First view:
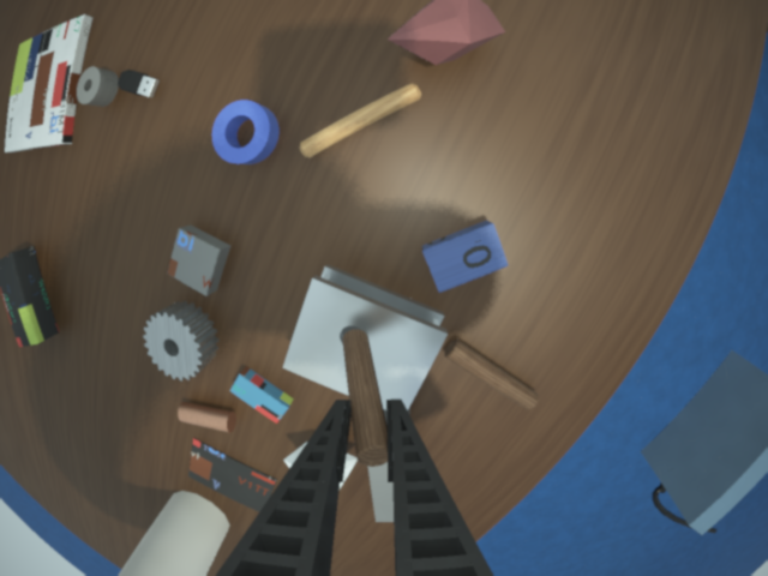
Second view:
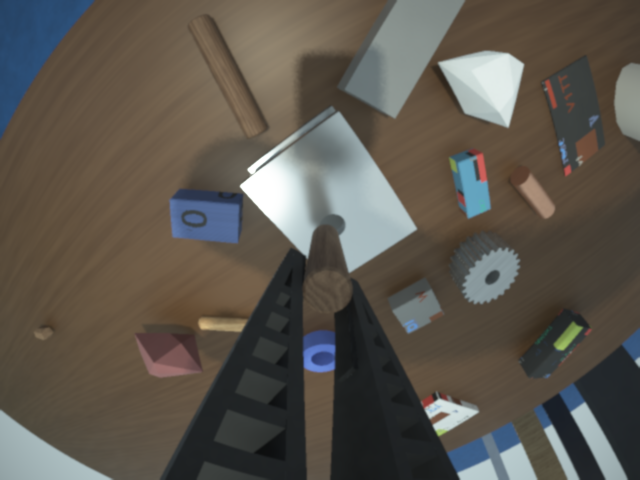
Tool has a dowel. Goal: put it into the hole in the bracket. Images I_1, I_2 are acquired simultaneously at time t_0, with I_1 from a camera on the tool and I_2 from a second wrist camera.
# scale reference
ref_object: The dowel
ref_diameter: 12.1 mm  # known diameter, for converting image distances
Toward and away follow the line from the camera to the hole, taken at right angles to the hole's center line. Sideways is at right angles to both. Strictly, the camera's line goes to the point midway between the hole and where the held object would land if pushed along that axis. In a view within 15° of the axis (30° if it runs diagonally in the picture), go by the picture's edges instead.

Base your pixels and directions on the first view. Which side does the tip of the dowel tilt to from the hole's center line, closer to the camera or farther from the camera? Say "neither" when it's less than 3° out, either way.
closer

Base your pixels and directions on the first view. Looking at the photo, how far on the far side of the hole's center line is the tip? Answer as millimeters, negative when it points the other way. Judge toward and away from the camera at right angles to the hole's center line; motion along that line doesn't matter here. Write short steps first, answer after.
The first view: tip at (355, 338), hole at (352, 337)
The second view: tip at (325, 237), hole at (332, 225)
Let g be the gap along the axis, d the offset away from the first view's camera, and s the offset to the right in the first view
s ≈ 1.7 mm
In the first view it looks 0.1 mm out along the axis: 0.43 g + 0.9 d - 0.01 s = 0.1
In the second view it looks 4.2 mm out along the axis: 0.48 g - 0.35 d - 0.81 s = 4.2
Solving: g = 8.7 mm, d = -4.0 mm
=> -4.0

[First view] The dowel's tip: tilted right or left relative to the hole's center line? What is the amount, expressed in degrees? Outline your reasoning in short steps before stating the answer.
Tip at (355, 338)
50 mm back along its center line: (368, 421)
If it were straight, that would be at (332, 397)
The difference has a component of 43.4 px right
At about 2.85 px/mm, that's 43.4 / 2.85 = 15.2 mm
Its rear end leans asin(15.2 / 50) = 18° that way, so its tip points left
=> left, 18°
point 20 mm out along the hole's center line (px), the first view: (344, 355)
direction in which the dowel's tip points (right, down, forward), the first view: [-0.16, -0.48, 0.86]
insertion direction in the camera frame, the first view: [0.09, -0.28, 0.96]
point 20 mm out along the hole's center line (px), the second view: (338, 248)
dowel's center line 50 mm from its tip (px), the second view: (326, 271)
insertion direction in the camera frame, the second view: [-0.08, -0.50, 0.86]
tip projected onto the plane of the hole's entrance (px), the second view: (323, 228)
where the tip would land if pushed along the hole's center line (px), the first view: (358, 331)

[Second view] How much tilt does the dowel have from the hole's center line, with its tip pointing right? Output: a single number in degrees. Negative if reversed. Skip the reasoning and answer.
1
